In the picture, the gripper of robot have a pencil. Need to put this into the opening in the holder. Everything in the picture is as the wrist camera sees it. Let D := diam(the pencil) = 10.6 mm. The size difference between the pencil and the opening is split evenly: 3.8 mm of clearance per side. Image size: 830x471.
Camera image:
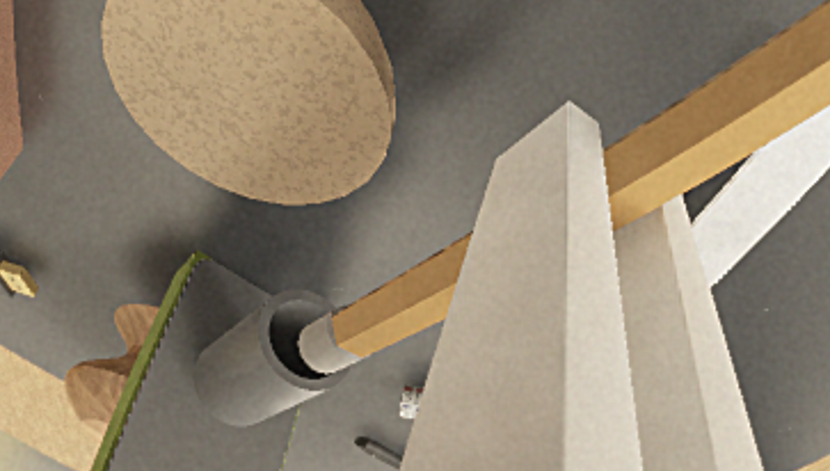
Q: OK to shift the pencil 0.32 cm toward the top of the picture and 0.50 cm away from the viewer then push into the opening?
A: No. Swing the pencil's tail end 2.1 deg away from the viewer, pivoting on its leading end. Then make that move, and slide it straight in.
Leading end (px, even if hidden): (320, 348)
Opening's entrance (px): (307, 339)
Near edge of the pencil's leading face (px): (305, 358)
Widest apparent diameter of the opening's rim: 85 px
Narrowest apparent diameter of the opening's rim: 68 px
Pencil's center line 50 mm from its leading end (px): (466, 271)
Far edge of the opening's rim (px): (335, 322)
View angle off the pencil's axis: 30.6 deg
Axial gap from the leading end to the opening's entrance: 1.04 cm
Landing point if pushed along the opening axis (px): (298, 361)
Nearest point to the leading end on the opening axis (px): (329, 325)
